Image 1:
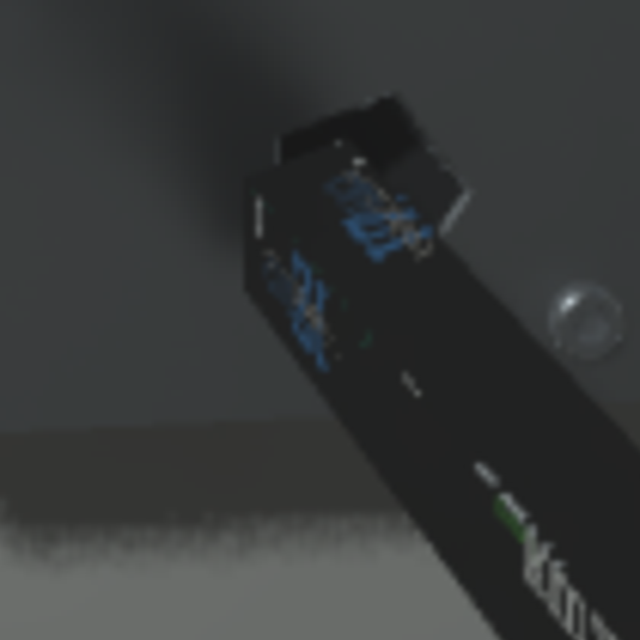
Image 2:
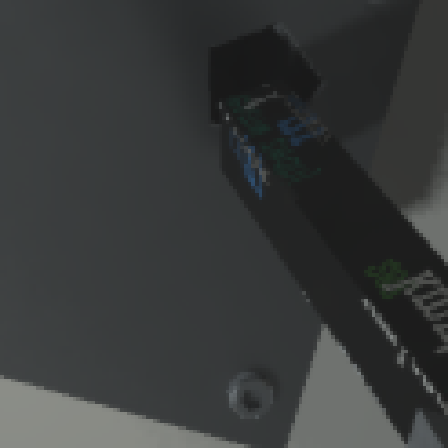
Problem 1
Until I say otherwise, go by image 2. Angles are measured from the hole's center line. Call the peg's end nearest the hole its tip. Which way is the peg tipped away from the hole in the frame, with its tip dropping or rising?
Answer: dropping

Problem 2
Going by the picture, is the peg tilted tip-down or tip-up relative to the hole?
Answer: tip-down

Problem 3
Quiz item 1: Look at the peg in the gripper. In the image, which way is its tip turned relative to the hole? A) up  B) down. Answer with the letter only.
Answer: B

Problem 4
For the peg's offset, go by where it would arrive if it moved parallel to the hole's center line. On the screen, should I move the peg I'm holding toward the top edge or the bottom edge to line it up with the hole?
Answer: top

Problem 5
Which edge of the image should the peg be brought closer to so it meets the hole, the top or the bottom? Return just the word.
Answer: top

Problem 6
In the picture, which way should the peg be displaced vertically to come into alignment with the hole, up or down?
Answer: Up
